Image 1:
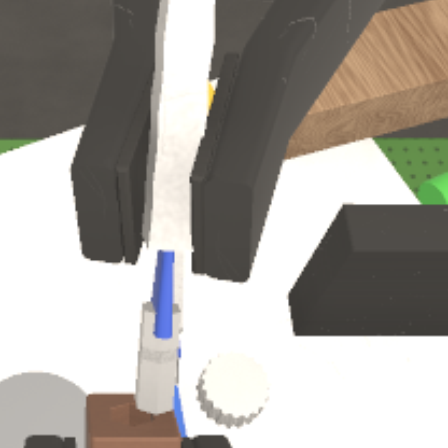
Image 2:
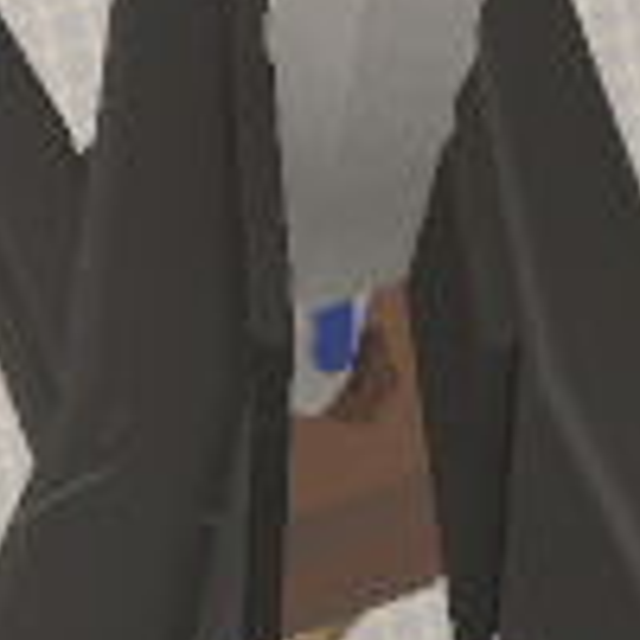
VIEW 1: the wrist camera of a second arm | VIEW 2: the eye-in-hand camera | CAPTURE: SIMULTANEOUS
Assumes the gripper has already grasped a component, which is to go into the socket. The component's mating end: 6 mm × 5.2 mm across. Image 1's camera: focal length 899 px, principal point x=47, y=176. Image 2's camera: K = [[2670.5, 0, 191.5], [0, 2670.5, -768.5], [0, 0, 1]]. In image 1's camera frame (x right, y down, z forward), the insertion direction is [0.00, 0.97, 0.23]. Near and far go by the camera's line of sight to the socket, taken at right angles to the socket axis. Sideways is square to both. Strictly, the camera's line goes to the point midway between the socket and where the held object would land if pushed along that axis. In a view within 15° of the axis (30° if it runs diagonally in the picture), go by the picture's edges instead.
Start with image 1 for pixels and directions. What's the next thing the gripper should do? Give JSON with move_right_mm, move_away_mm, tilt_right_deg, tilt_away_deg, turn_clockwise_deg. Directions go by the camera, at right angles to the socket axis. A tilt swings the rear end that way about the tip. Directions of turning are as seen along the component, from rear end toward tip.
{"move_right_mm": -3.1, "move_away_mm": 0.1, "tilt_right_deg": -3, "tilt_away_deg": 0, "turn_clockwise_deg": 1}
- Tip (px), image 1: x=153, y=405
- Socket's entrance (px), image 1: x=131, y=414
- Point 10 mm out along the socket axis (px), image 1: x=133, y=350
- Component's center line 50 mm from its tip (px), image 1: x=181, y=61
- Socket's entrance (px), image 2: x=347, y=371
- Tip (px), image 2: x=300, y=370
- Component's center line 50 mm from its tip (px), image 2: x=368, y=22
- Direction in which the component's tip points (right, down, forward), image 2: [-0.03, 0.65, 0.76]
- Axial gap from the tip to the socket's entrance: 0.002 m
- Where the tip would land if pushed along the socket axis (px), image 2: x=297, y=379
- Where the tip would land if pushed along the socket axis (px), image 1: x=153, y=415
